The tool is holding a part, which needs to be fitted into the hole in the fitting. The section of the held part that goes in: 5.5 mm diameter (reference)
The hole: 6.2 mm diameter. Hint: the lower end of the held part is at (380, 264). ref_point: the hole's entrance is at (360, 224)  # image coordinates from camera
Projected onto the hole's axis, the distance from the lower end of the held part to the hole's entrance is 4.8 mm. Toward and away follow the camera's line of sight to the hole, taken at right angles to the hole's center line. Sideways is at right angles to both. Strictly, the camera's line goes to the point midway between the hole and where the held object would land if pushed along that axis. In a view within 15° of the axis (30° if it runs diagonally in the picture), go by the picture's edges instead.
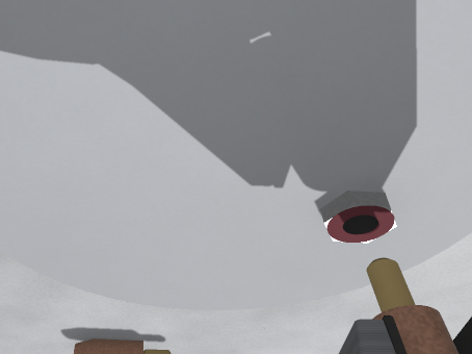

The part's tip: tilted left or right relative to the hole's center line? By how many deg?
Left, 3 deg
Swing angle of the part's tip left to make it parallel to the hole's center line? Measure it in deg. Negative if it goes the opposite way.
-3
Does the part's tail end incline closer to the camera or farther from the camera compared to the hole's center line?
Closer
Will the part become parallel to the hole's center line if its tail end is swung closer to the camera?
No
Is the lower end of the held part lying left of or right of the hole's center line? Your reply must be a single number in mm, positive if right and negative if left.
1.2
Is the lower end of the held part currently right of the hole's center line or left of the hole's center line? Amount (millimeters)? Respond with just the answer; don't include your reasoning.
Right, 1.2 mm
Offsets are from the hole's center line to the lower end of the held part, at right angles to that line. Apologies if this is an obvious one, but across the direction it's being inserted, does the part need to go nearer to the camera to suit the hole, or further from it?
nearer
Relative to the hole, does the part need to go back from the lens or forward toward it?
Forward toward the lens, 6.0 mm.
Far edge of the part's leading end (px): (382, 269)
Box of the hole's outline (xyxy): [342, 214, 378, 234]
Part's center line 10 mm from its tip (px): (401, 317)
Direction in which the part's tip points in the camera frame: [0.00, -0.62, 0.78]
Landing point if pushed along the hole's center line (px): (372, 240)
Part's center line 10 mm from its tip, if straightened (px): (399, 319)
